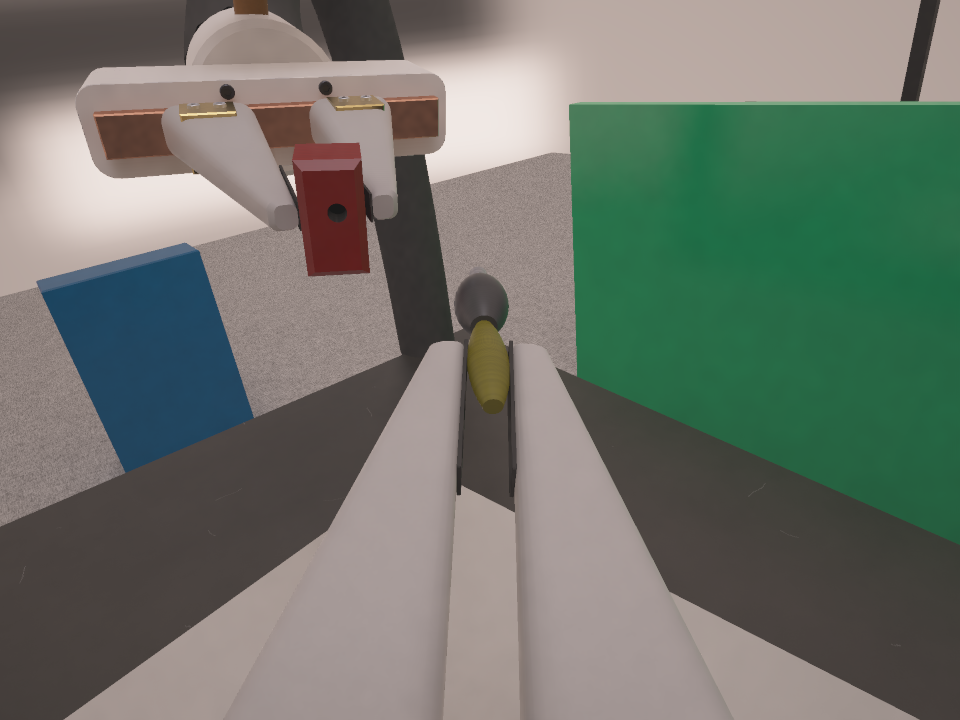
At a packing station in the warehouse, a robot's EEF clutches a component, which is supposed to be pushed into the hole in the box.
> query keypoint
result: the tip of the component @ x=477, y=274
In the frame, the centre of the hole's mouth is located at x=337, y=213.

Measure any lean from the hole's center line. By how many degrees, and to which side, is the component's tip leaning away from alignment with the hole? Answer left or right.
8 degrees, right

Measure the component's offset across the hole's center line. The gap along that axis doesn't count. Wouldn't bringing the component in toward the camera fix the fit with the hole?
Yes

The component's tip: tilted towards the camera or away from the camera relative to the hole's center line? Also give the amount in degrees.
1° away
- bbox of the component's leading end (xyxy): [468, 266, 486, 282]
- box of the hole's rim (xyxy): [327, 203, 347, 222]
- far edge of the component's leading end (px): x=479, y=282
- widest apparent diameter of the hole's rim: 20 px
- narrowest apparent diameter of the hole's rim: 18 px
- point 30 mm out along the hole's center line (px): x=338, y=267
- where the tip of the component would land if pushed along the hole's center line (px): x=469, y=254
